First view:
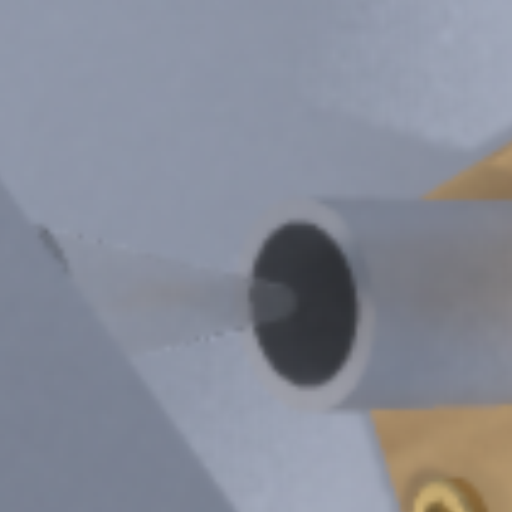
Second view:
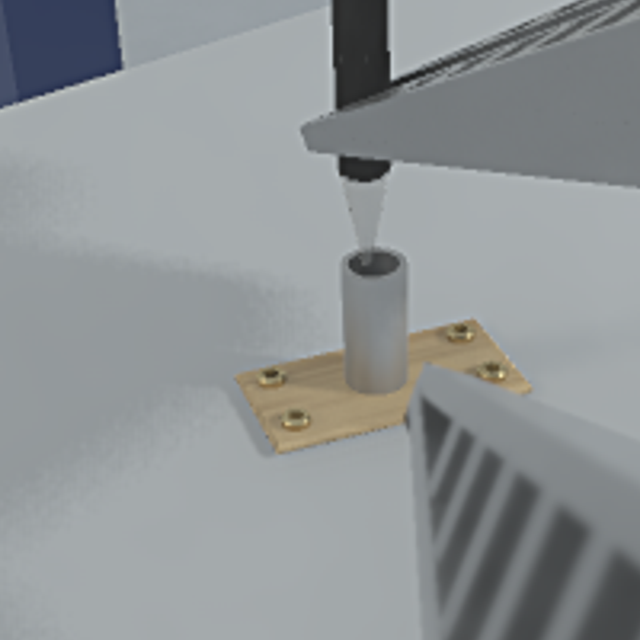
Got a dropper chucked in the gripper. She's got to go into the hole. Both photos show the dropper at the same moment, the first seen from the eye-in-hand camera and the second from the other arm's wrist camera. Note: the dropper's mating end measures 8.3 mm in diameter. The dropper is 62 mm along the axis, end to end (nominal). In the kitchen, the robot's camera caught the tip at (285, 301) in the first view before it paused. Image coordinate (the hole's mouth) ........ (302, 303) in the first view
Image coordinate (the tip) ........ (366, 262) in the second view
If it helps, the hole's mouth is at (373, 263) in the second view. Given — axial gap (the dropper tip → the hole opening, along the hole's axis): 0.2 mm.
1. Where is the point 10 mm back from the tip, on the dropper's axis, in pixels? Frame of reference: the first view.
(142, 303)

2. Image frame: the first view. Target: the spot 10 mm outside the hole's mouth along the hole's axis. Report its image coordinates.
(158, 305)

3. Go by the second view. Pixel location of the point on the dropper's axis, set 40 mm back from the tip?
(361, 43)

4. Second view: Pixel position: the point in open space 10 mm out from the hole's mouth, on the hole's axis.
(372, 212)

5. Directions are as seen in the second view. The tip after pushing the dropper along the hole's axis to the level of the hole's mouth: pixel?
(366, 263)

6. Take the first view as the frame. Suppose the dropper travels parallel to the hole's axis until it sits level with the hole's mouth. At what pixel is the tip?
(288, 301)

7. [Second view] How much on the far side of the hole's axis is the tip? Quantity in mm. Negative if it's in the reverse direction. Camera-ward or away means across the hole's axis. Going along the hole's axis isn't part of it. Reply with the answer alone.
0

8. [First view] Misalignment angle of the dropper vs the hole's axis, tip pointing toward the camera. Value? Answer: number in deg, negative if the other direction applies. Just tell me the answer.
0
